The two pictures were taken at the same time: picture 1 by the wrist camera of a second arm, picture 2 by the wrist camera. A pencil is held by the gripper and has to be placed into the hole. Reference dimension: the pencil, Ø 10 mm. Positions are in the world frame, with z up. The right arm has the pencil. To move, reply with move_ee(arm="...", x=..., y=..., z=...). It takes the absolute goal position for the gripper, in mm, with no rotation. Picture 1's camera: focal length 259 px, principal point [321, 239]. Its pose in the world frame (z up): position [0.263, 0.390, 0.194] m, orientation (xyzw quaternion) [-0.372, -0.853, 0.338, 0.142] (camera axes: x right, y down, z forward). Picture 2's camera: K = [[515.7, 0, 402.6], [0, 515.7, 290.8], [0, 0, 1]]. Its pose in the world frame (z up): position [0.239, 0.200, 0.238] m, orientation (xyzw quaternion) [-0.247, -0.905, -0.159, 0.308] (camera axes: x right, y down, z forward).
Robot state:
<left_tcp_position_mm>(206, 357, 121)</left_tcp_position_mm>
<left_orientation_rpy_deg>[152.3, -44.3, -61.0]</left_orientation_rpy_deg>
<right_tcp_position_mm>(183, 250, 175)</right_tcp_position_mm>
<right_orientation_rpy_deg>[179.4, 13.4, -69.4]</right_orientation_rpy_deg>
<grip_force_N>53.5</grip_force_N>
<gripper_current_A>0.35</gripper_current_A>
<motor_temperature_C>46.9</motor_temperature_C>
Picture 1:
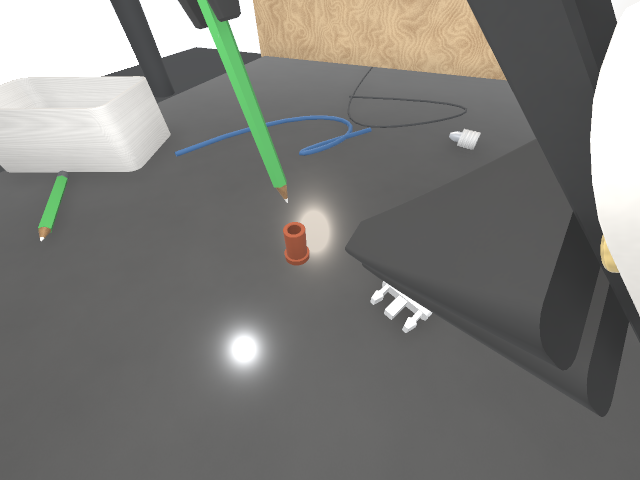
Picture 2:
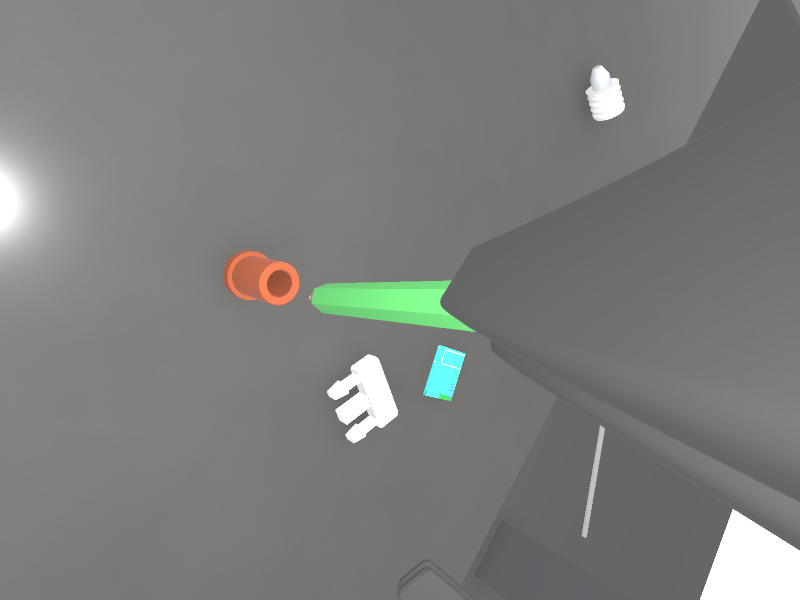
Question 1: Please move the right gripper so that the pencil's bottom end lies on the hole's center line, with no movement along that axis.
move_ee(arm="right", x=180, y=250, z=175)
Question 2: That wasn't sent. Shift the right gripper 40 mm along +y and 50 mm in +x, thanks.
move_ee(arm="right", x=233, y=290, z=175)
